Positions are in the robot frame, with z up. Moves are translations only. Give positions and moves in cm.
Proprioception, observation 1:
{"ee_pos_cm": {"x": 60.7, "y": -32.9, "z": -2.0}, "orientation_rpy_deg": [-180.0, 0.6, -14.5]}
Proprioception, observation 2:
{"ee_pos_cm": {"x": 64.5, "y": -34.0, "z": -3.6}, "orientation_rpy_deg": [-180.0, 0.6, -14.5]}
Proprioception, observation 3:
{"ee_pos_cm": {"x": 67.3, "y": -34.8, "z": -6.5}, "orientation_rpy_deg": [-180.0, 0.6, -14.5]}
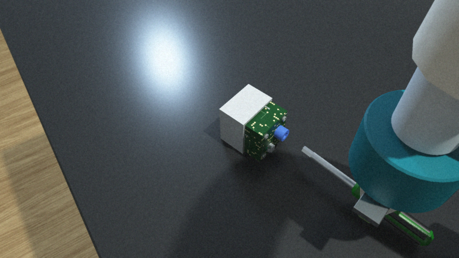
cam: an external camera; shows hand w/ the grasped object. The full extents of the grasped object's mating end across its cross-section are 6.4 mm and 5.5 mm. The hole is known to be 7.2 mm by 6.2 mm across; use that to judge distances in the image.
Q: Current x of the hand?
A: 67.3
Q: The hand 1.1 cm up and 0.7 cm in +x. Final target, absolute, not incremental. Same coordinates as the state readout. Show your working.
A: Now at {"x": 67.3, "y": -34.8, "z": -6.5}
Move by {"x": 0.7, "y": 0.0, "z": 1.1}
x: 67.3 + 0.7 = 68.0
y: -34.8 + 0.0 = -34.8
z: -6.5 + 1.1 = -5.4
So: {"x": 68.0, "y": -34.8, "z": -5.4}
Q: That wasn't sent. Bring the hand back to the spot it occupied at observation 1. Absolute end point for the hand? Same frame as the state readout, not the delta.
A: {"x": 60.7, "y": -32.9, "z": -2.0}
